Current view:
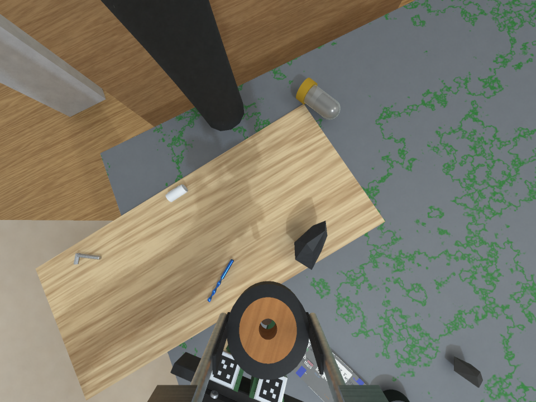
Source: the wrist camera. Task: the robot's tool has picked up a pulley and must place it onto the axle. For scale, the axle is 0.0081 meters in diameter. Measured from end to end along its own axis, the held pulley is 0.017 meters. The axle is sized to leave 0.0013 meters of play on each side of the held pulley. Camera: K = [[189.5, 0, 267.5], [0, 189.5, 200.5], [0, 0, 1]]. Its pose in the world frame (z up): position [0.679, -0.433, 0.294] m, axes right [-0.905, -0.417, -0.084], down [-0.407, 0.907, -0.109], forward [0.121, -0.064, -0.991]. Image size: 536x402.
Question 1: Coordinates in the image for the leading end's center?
[268, 319]
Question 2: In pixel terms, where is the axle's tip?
[266, 318]
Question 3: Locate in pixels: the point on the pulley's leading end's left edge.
[232, 319]
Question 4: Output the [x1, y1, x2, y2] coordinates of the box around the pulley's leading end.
[231, 281, 303, 363]
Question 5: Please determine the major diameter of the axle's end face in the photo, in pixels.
13 px
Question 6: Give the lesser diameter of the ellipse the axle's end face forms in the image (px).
12 px
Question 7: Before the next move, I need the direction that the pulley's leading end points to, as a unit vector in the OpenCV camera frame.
[0.00, 0.28, 0.96]
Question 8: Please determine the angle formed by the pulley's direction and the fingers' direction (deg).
17 deg
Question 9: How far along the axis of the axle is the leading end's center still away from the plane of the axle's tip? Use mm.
4 mm
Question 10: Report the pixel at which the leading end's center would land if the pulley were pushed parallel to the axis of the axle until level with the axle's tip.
[268, 317]
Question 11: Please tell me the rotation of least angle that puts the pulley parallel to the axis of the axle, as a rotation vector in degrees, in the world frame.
[0, 0, 0]
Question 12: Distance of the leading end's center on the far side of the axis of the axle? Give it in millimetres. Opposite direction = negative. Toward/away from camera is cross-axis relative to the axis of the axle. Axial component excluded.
0
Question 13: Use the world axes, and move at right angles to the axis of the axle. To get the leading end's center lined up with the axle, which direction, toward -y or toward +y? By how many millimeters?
+y, 1 mm
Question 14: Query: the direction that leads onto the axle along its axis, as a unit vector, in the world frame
[0.00, 0.20, -0.98]
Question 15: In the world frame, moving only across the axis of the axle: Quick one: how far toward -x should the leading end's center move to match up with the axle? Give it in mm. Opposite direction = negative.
-1
